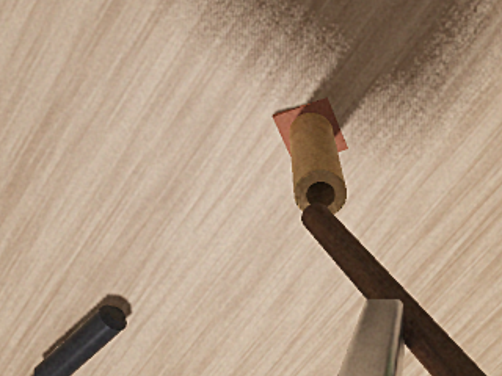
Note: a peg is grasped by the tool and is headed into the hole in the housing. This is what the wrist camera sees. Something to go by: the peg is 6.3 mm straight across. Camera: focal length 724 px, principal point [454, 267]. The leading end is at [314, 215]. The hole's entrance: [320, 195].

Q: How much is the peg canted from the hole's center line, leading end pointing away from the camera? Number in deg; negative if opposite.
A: -2

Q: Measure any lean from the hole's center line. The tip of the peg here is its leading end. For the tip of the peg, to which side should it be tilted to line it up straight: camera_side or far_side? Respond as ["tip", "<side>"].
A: ["tip", "far_side"]

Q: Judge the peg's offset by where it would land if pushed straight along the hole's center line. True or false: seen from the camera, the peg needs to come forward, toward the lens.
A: False

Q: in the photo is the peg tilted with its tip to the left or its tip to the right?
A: left

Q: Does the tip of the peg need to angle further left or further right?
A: Further right

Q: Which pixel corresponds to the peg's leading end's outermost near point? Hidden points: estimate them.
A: [312, 204]

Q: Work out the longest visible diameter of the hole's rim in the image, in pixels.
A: 29

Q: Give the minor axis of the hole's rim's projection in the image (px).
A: 26

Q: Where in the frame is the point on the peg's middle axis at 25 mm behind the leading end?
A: [361, 267]

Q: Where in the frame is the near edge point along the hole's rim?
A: [318, 181]

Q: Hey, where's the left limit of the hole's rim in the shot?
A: [306, 196]

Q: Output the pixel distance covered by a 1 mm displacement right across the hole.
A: 4.3

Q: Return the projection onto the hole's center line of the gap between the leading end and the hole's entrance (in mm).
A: 15.5

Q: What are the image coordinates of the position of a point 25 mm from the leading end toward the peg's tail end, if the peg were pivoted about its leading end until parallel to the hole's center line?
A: [321, 272]

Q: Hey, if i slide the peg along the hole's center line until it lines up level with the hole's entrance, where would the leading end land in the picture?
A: [310, 186]

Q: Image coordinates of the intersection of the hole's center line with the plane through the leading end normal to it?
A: [325, 223]

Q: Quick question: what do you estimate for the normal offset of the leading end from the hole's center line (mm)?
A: 3.1
